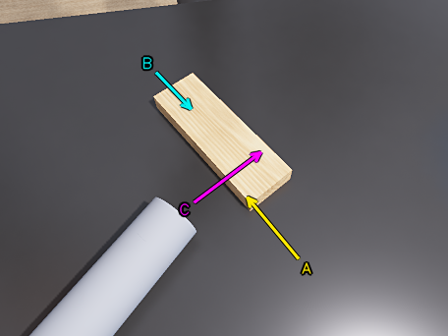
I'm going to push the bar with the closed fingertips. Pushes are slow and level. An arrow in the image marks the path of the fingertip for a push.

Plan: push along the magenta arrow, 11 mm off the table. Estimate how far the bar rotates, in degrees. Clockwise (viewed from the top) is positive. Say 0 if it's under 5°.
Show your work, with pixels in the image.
The push goes from (194, 201) to (260, 153).
In the image, it goes mostly right.
The center of mass is at (218, 136).
The push's line passes below the center of mass.
Pushing right, below the center of mass, turns it counterclockwise.
Answer: -33
